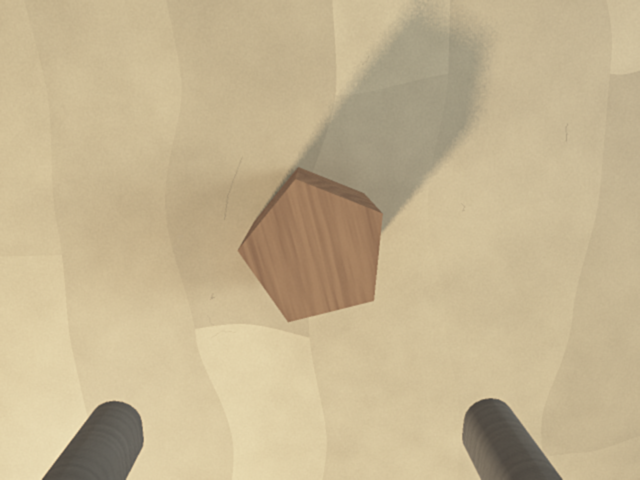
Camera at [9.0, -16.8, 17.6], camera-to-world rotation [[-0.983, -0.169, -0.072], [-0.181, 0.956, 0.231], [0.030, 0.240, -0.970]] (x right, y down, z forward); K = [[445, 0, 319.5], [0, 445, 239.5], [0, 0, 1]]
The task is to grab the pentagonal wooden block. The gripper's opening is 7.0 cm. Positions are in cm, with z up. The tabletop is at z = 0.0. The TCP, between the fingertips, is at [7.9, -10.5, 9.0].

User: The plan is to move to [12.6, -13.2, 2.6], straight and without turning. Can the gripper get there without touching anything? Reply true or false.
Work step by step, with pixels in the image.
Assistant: Path of the gripper's tip: [304, 424] to [183, 217]
Height above the table: 9.0 cm to 2.6 cm
After 6.0 cm, a finger hits the pentagonal wooden block at [344, 243].
Answer: false

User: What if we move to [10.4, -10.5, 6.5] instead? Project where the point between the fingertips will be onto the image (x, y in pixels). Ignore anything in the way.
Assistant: [215, 354]

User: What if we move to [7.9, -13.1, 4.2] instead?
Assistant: [319, 257]

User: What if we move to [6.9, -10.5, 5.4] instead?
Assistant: [339, 353]

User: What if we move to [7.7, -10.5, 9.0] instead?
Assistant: [314, 426]

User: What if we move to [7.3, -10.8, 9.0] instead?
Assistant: [335, 415]

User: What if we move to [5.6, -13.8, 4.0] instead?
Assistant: [396, 244]
